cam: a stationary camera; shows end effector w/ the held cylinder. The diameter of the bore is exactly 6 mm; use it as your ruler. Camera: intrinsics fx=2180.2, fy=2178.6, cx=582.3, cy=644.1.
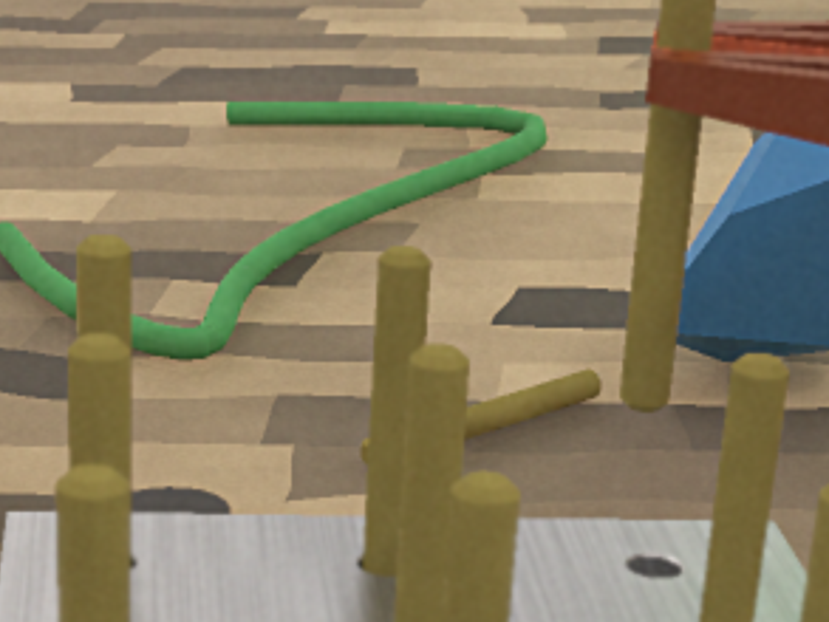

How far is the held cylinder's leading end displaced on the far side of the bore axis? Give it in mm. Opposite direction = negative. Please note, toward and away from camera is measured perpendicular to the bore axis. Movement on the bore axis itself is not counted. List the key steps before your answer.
Tip at [643, 406], bore at [654, 565]
Gap along the axis ≈ 18.6 mm
Pushed straight in, it lands at [625, 568]
Its miss has a component of 6.0 px toward the camera
Scale that way ≈ 3.82 px/mm
Offset = 6.0 / 3.82 = 1.6 mm
So: -1.6
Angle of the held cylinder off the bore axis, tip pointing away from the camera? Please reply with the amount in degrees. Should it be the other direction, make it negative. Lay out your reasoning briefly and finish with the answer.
Tip at [643, 406]
30 mm back along its center line: [675, 118]
If it were straight, that would be at [675, 118]
The difference has a component of 0.0 px toward the camera
At about 2.33 px/mm, that's 0.0 / 2.33 = 0.0 mm
Its back end leans asin(0.0 / 30) = 0° that way
So: 0
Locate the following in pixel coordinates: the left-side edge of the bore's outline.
[627, 562]
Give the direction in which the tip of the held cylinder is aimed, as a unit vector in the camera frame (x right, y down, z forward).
[-0.09, 0.89, 0.45]
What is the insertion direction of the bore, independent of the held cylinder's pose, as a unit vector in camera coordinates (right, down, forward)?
[-0.09, 0.89, 0.45]
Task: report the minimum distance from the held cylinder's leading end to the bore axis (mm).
3.5 mm
